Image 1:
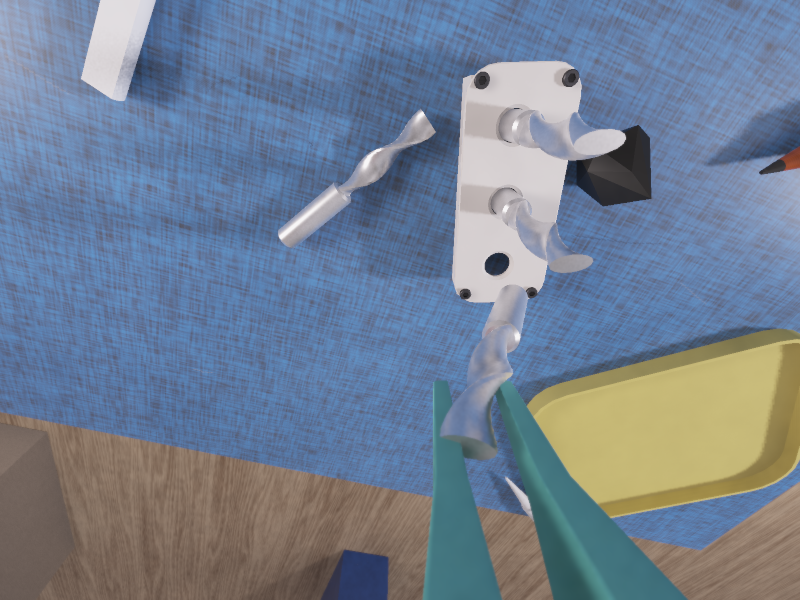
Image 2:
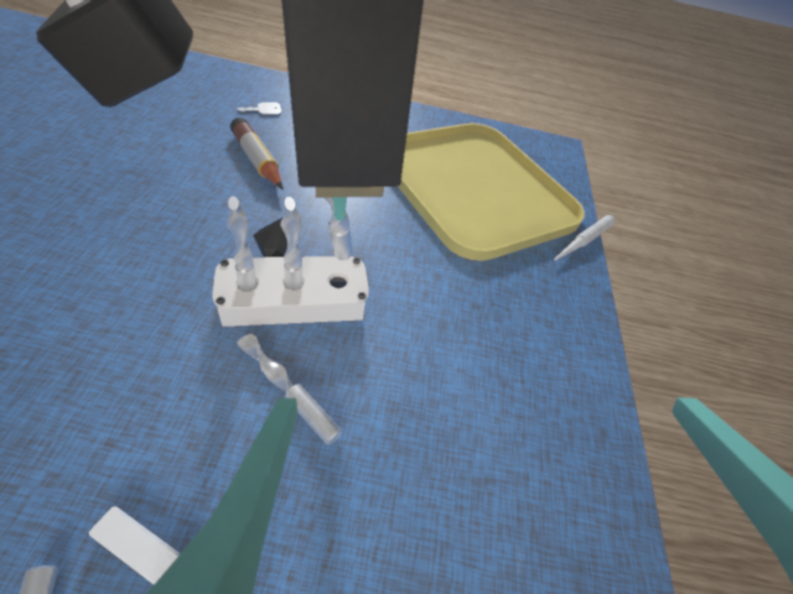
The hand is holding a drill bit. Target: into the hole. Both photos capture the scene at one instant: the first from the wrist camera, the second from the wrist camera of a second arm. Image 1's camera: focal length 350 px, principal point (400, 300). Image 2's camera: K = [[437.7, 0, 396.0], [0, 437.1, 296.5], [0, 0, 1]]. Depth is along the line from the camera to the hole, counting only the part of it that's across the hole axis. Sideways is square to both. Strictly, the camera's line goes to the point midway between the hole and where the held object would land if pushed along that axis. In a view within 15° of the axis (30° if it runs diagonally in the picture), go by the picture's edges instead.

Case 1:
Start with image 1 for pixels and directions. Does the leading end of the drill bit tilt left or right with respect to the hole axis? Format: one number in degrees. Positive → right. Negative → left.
+14
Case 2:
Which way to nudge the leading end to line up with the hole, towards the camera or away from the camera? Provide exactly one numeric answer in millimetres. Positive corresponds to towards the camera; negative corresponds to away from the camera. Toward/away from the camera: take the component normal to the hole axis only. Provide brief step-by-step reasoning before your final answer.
Image 1: leading end at (513, 297), hole at (497, 265)
Image 2: leading end at (343, 252), hole at (338, 280)
Let g be the gap along the axis, d the offset away from image 1's camera, and s the offset to the right in image 1
s ≈ -1.2 mm
In image 1 it looks 14.0 mm out along the axis: 0.47 g + 0.88 d + 0.01 s = 14.0
In image 2 it looks 2.0 mm across the axis (right is positive): 0.76 d - 0.65 s = 2.0
Solving: g = 26.8 mm, d = 1.6 mm
Answer: +1.6
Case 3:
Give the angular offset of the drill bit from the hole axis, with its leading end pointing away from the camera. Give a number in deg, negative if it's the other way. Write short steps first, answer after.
Leading end at (513, 297)
50 mm back along its center line: (494, 354)
If it were straight, that would be at (563, 382)
The difference has a component of 43.5 px towards the camera
At about 2.7 px/mm, that's 43.5 / 2.7 = 16.1 mm
Its rear end leans asin(16.1 / 50) = 19° that way, so its leading end points away from the camera
Answer: +19
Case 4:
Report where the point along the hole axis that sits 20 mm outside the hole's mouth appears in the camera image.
(509, 285)
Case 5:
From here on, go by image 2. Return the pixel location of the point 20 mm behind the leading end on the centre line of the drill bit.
(341, 240)
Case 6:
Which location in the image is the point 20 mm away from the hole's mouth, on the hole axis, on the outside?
(339, 260)
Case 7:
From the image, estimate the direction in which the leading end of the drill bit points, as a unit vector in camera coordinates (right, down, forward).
[-0.06, 0.28, 0.96]
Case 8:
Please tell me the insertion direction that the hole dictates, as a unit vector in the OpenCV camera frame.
[-0.14, 0.63, 0.76]
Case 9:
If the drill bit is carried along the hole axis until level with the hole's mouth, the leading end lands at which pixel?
(341, 280)
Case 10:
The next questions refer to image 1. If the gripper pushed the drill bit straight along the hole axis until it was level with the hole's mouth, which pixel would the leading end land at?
(497, 269)
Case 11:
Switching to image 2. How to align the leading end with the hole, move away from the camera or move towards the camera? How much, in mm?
0.1 mm towards
